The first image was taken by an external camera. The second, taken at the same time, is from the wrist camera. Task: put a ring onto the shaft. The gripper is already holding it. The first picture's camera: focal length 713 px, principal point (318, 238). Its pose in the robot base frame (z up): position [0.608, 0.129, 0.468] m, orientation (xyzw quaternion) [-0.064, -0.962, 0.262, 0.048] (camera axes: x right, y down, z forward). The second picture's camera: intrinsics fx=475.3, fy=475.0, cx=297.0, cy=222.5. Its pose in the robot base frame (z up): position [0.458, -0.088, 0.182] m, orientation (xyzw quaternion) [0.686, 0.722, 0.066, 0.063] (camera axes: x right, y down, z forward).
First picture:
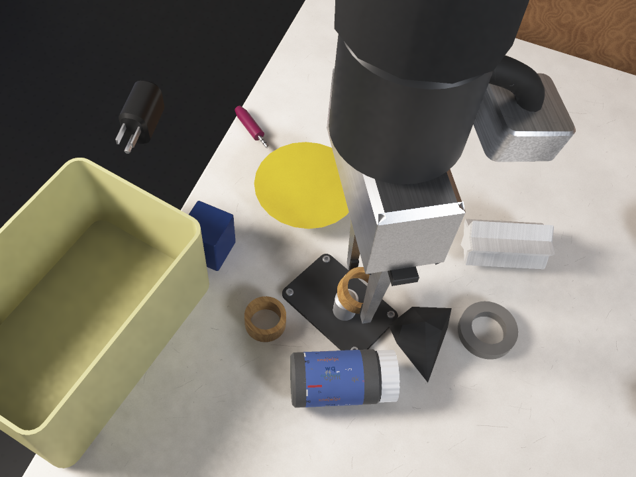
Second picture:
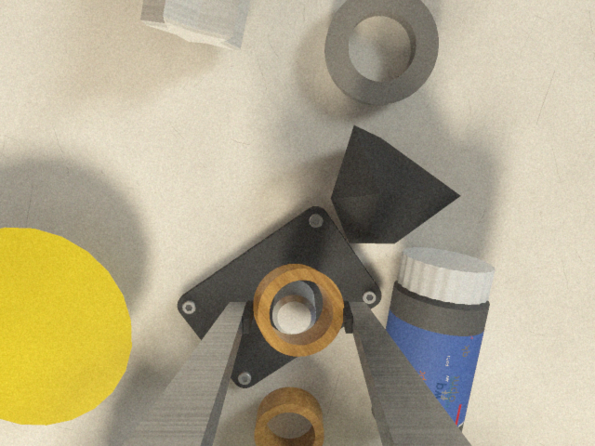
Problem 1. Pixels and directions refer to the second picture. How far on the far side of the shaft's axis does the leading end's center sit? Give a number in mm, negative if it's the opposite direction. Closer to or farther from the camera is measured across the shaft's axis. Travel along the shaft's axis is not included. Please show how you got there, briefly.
The second picture: leading end at (293, 304), shaft at (294, 317)
The first picture: leading end at (357, 293), shaft at (347, 297)
Let g be the gap along the axis, d the offset away from the second picture's camera, and s the offset to the right in the second picture
s ≈ -0.3 mm
In the second picture it looks -4.9 mm out along the axis: 0.37 g + 0.93 d = -4.9
In the first picture it looks 4.8 mm out along the axis: 0.45 g - 0.34 d - 0.83 s = 4.8
Solving: g = 4.7 mm, d = -7.1 mm
So: -7.1
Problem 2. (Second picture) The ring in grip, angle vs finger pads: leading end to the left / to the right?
Left
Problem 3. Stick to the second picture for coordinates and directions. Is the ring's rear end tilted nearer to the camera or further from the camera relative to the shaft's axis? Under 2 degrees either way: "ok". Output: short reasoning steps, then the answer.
Leading end at (293, 304)
10 mm back along its center line: (299, 310)
If it were straight, that would be at (293, 314)
The difference has a component of 4.0 px nearer to the camera
At about 2.72 px/mm, that's 4.0 / 2.72 = 1.5 mm
Its rear end leans asin(1.5 / 10) = 9° that way, so its leading end points further from the camera
So: Nearer
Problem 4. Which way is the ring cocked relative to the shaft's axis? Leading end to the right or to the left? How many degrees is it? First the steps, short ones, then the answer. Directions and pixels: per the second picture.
Leading end at (293, 304)
10 mm back along its center line: (299, 310)
If it were straight, that would be at (293, 314)
The difference has a component of 5.8 px to the right
At about 2.87 px/mm, that's 5.8 / 2.87 = 2.0 mm
Its rear end leans asin(2.0 / 10) = 12° that way, so its leading end points to the left
So: Left, 12 degrees
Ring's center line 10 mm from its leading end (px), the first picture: (361, 289)
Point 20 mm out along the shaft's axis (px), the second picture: (293, 339)
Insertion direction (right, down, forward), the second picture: [0.00, -0.18, 0.98]
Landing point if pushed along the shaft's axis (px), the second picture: (293, 299)
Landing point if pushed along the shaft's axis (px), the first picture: (356, 296)
